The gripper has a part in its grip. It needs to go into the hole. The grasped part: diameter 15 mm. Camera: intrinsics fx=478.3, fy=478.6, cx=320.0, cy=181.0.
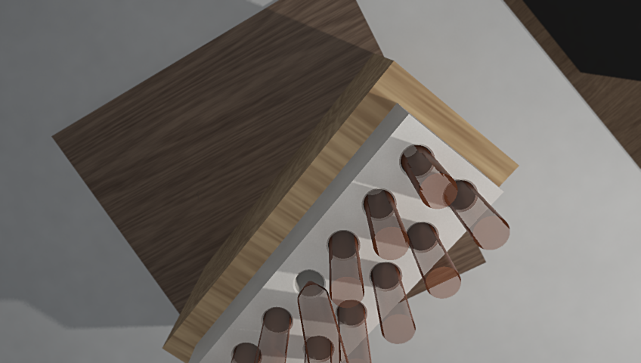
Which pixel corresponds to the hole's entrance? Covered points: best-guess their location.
[309, 284]

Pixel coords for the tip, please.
[310, 284]

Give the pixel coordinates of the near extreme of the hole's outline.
[310, 270]

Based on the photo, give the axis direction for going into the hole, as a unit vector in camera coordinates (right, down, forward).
[0.01, -0.29, 0.96]

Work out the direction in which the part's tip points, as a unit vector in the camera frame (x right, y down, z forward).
[-0.14, -0.30, 0.94]

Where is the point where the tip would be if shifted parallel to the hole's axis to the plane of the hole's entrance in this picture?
[311, 266]

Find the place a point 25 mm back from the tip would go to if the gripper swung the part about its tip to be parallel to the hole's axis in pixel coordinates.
[308, 312]

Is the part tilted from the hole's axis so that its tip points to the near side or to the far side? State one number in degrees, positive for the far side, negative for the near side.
0

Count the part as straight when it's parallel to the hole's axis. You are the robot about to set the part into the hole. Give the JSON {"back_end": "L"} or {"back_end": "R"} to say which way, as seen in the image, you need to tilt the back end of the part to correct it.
{"back_end": "L"}

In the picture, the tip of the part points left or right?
left

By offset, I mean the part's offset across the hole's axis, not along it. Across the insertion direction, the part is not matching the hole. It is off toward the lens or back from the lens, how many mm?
Toward the lens, 10.3 mm.

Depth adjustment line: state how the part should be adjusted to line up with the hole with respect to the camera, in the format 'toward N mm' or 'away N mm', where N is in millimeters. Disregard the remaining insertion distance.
away 10.3 mm

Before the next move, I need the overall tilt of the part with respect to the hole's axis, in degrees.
9
